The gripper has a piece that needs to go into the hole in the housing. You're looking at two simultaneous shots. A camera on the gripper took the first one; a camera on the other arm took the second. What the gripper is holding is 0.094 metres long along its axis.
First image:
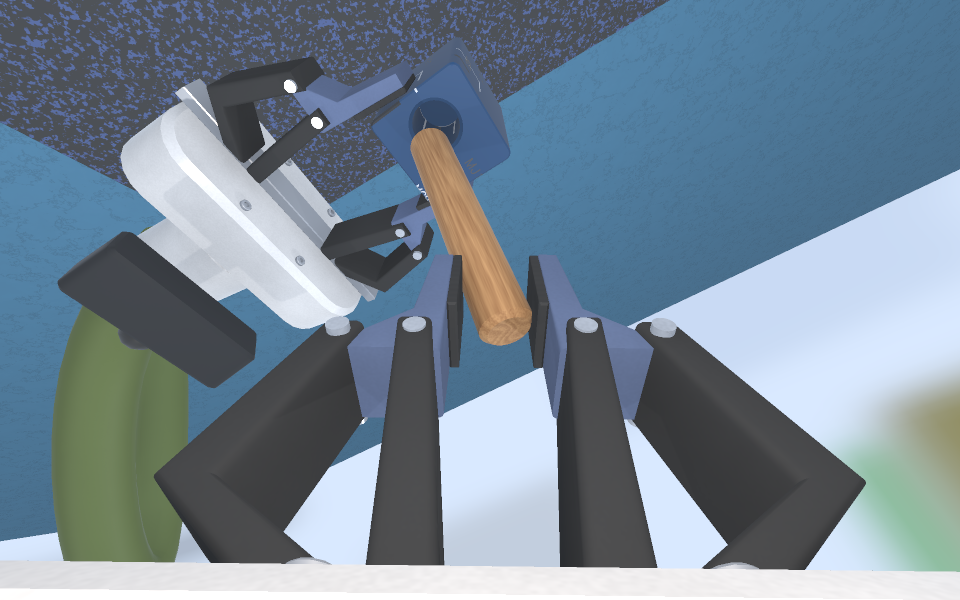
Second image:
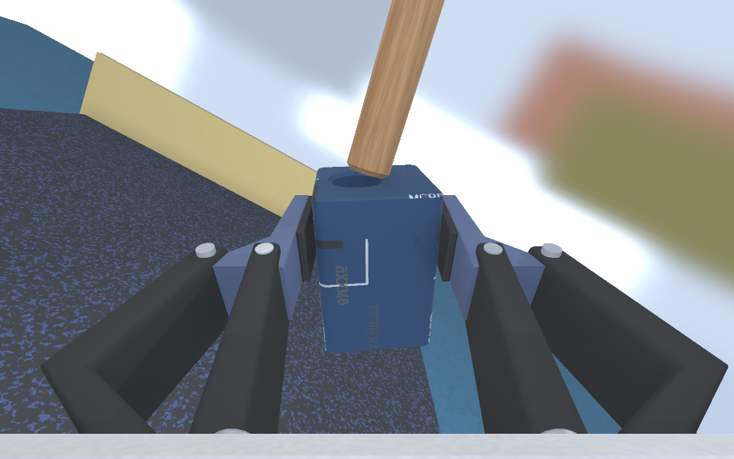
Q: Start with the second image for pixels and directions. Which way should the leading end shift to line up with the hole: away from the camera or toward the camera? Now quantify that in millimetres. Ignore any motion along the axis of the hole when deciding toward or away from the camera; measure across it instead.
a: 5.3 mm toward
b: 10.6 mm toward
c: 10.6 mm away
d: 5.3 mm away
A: d

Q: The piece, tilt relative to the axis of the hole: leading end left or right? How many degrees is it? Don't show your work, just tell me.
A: Left, 18 degrees

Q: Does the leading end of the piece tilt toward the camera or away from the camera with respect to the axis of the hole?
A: Toward

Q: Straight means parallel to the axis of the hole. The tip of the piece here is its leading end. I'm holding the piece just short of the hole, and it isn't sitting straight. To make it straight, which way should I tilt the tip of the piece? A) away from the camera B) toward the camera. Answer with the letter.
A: A
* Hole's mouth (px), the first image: (435, 126)
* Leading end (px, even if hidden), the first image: (428, 144)
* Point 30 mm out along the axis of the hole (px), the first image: (430, 154)
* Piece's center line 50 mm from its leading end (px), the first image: (463, 224)
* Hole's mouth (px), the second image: (356, 178)
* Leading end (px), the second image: (366, 173)
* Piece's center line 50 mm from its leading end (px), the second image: (413, 15)
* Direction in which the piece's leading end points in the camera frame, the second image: [-0.29, 0.92, 0.25]
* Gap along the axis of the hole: 3.4 mm
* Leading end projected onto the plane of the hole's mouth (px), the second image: (366, 182)
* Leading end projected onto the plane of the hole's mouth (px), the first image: (429, 141)

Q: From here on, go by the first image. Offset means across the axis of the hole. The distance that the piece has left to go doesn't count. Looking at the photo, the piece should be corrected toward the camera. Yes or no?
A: Yes

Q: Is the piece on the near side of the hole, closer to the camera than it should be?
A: No
